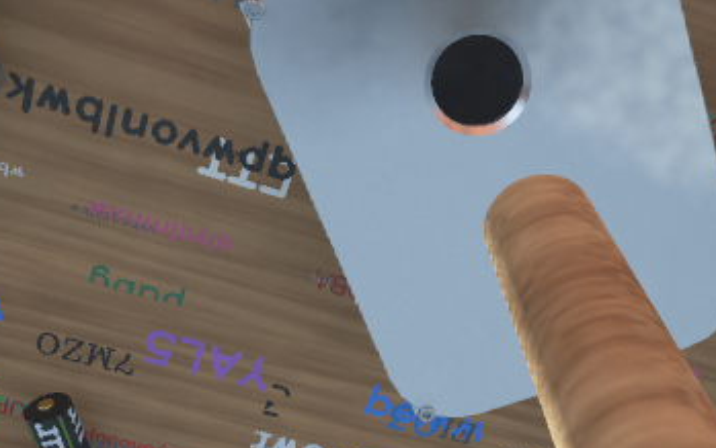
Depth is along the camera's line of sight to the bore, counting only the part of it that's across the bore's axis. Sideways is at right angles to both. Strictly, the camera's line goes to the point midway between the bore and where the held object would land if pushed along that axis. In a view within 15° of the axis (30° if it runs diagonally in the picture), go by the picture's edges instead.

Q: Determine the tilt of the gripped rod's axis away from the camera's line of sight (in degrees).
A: 29

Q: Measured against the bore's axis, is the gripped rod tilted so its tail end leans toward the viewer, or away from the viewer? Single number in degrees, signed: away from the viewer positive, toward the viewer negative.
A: 6

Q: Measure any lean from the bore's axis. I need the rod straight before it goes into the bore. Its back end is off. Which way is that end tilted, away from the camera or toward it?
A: Away from the camera.

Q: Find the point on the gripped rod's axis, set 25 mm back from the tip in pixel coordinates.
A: [574, 303]

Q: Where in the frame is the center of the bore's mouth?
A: [477, 83]

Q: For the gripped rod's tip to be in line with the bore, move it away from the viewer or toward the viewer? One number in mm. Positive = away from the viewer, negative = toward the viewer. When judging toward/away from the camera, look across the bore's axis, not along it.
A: -9

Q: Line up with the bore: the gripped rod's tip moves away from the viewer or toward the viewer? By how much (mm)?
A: 9 mm toward

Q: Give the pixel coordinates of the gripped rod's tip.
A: [538, 225]

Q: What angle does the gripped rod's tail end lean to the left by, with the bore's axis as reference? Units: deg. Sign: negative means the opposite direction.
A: -1

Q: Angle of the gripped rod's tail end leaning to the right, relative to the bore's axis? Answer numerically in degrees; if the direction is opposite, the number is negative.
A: 1

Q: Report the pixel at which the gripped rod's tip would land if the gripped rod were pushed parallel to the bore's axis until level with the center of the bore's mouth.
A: [495, 119]
